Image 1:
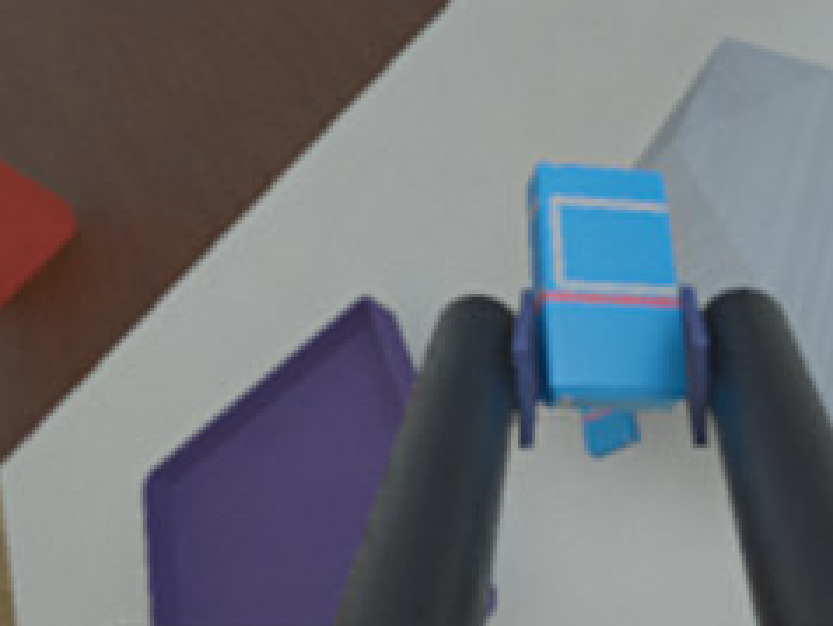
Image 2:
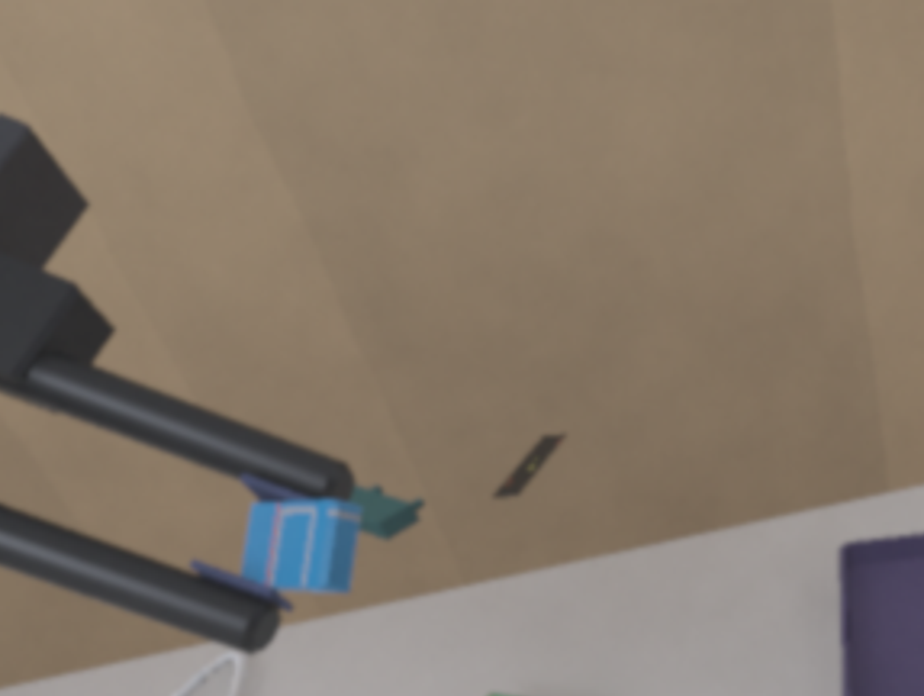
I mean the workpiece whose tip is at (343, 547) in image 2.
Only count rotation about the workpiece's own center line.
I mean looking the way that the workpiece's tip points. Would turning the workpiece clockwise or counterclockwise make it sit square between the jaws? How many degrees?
Counterclockwise, 18°
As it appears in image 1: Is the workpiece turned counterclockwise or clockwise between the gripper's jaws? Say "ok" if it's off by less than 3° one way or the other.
Clockwise
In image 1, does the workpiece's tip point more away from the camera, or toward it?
Away
